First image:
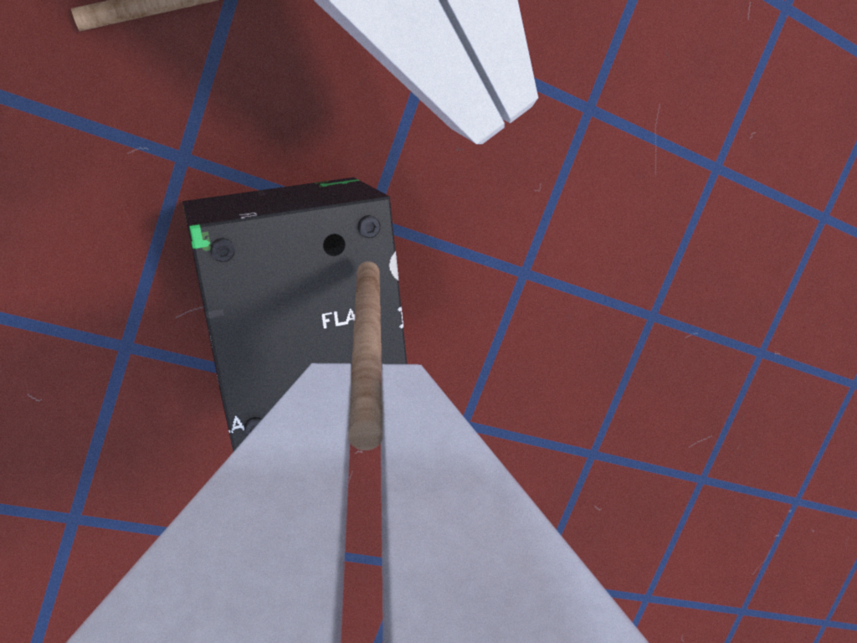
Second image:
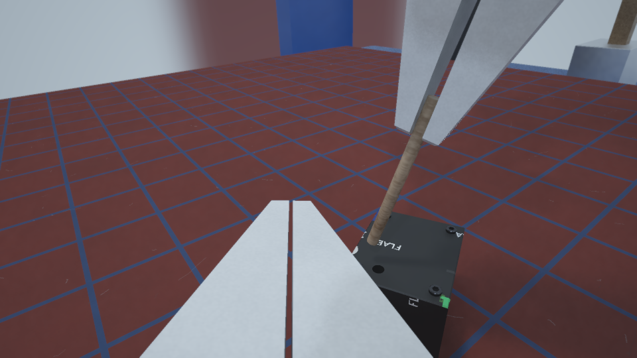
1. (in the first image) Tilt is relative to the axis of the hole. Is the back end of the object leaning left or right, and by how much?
Left, 15°
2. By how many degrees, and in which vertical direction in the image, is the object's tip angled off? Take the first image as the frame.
5° up
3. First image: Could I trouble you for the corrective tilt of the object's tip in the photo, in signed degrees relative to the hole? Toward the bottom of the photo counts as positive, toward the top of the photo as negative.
+5°
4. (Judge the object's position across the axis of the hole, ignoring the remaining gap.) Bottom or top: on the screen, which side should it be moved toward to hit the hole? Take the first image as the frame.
top
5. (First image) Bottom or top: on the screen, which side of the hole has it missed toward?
bottom
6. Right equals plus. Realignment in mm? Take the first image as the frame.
-4.8 mm
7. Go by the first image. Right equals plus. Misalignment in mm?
4.8 mm
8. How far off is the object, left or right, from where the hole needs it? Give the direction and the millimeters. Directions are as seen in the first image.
4.8 mm right
